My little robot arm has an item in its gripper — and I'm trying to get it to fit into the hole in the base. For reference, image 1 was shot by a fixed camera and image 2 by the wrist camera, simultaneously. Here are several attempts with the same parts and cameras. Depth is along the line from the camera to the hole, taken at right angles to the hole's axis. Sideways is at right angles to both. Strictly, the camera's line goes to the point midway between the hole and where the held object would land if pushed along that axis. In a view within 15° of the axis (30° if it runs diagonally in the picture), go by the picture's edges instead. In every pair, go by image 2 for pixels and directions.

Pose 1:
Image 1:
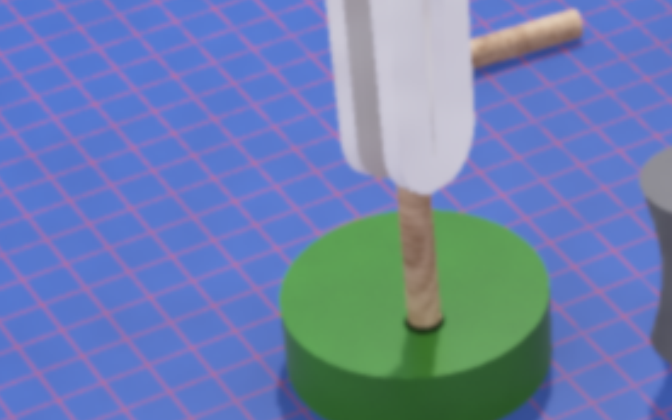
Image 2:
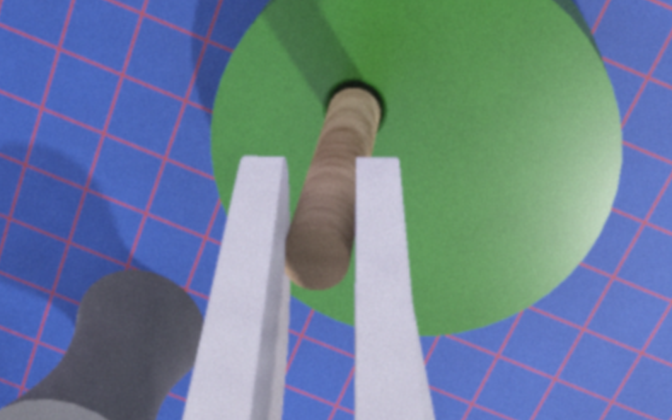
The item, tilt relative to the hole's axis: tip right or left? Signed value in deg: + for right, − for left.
-1
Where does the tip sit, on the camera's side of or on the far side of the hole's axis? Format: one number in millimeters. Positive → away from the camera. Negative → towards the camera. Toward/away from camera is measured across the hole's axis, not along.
0.1
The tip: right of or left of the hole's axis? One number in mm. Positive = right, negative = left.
0.0
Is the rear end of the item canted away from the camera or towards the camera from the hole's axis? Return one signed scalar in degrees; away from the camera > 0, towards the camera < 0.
0
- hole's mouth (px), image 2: (354, 109)
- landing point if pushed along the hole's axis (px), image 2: (354, 110)
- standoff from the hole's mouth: 1.2 mm

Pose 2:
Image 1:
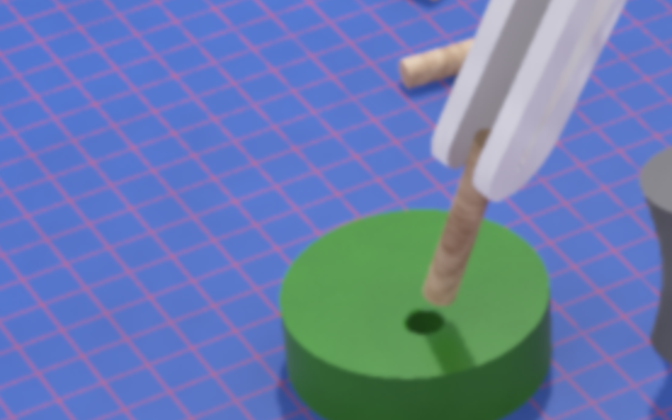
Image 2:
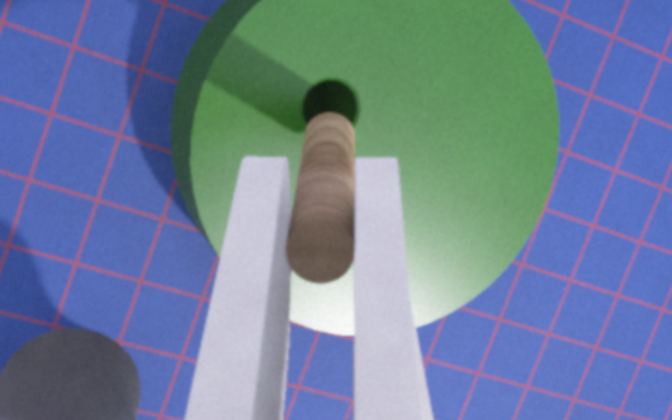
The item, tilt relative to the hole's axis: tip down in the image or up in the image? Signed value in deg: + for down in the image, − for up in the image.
-12
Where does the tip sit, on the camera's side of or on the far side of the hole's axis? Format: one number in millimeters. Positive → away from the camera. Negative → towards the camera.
-0.3
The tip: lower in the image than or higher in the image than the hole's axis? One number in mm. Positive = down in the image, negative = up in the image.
3.7
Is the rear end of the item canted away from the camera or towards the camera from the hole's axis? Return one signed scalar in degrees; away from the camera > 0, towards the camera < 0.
-14
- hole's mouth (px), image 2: (331, 108)
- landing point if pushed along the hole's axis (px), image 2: (316, 129)
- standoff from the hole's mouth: 6.7 mm

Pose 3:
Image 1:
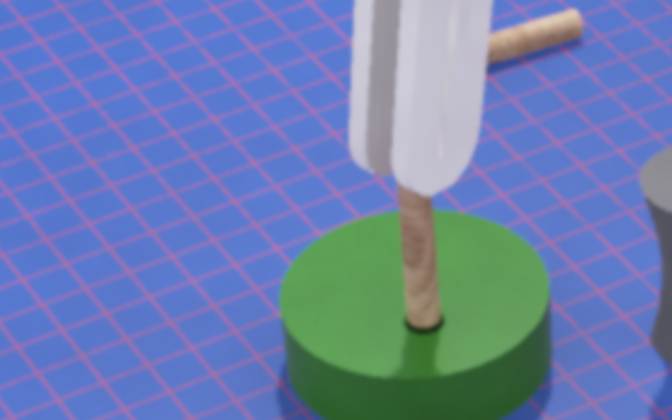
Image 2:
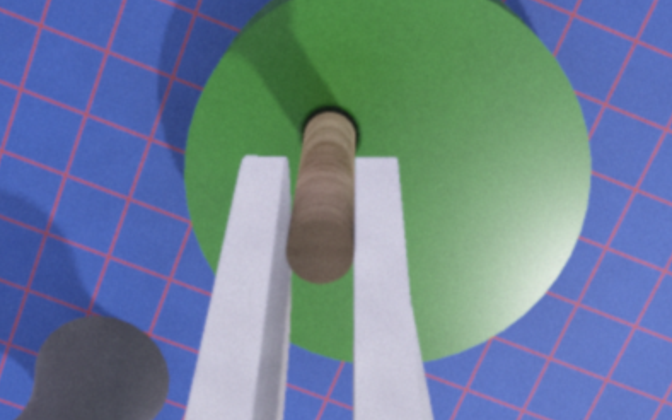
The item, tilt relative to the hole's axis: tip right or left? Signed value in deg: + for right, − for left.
0
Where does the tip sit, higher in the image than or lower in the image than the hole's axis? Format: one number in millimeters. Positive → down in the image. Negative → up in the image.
0.0
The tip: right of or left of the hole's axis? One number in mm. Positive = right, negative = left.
0.0
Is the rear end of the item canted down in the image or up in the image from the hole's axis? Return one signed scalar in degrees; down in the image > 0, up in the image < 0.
0
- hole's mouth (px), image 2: (330, 135)
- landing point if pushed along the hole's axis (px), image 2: (330, 135)
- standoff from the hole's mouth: 1.3 mm

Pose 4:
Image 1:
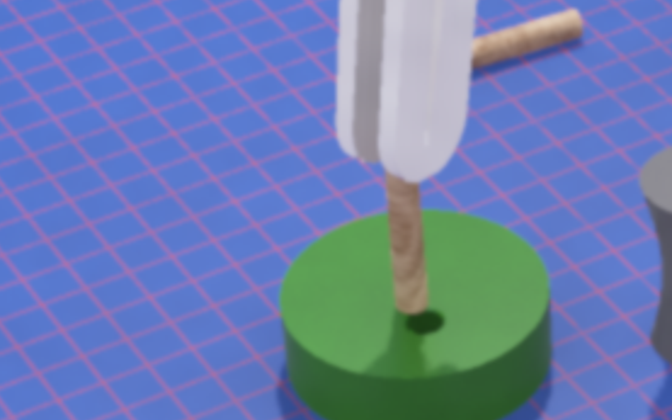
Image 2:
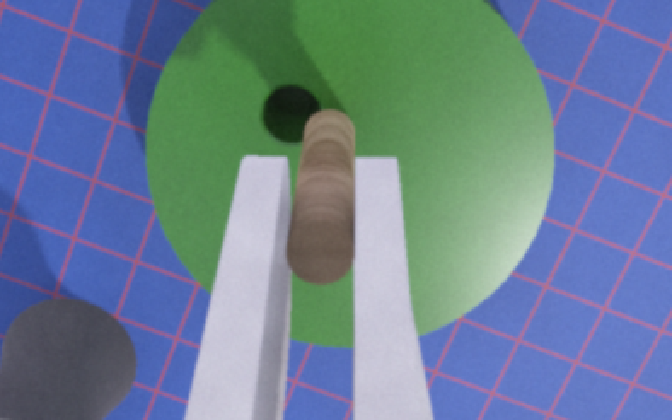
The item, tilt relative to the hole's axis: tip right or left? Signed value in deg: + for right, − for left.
0
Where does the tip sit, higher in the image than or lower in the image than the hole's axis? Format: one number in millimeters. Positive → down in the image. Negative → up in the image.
2.5
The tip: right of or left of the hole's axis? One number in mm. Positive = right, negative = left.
5.5
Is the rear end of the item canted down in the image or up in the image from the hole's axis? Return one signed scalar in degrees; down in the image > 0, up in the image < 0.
0
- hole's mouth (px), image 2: (291, 115)
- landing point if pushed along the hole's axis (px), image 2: (329, 132)
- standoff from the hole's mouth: 0.9 mm

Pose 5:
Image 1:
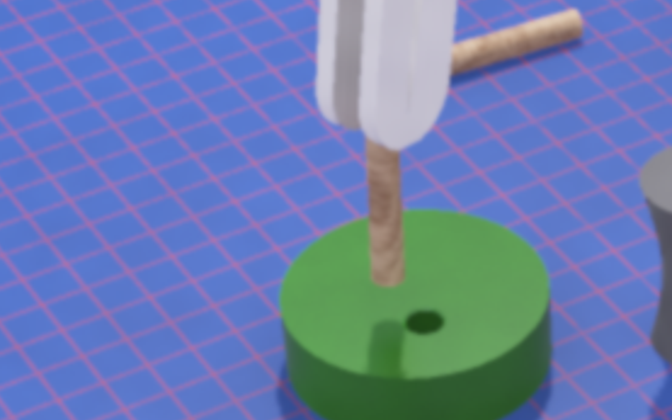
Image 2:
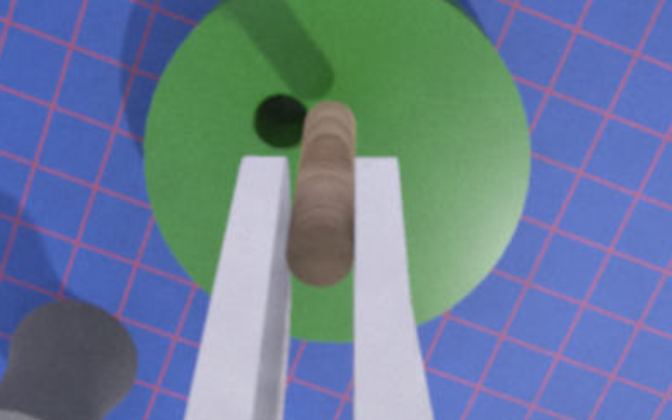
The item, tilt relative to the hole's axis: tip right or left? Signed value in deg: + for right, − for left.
0
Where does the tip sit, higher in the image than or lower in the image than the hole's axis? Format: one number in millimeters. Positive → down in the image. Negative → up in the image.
-2.0
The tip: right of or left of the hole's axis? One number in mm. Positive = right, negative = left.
7.7
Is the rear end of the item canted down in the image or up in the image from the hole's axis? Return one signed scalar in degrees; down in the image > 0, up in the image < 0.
3
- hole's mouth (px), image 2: (281, 122)
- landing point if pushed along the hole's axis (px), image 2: (331, 109)
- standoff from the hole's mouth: 10.0 mm

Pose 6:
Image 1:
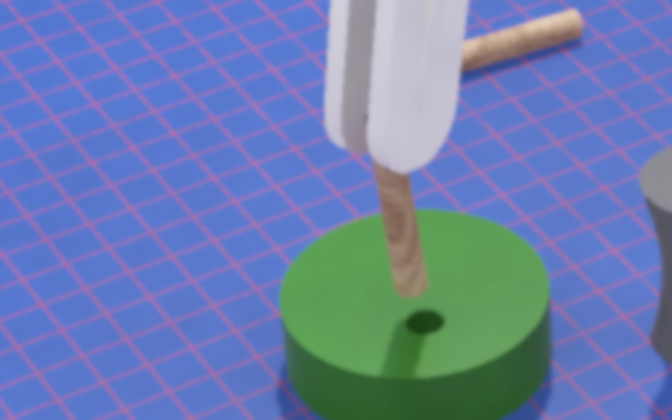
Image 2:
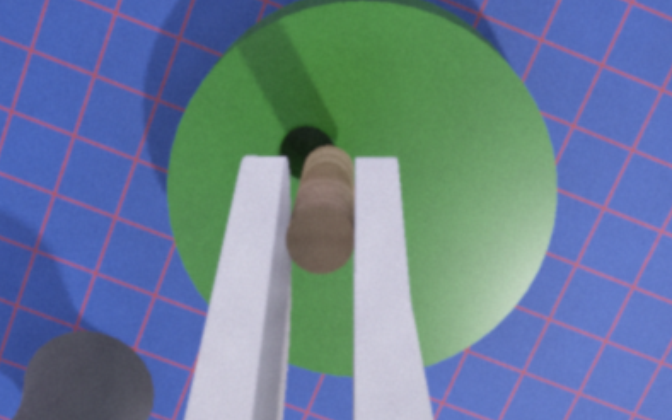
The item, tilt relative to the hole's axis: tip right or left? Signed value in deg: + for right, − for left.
0
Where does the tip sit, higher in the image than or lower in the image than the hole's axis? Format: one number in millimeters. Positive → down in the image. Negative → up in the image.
0.6
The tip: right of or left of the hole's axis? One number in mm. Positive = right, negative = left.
3.5
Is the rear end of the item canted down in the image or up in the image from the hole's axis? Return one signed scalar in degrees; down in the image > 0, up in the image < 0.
-6
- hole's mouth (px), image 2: (306, 154)
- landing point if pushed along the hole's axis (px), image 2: (330, 158)
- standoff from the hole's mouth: 7.6 mm
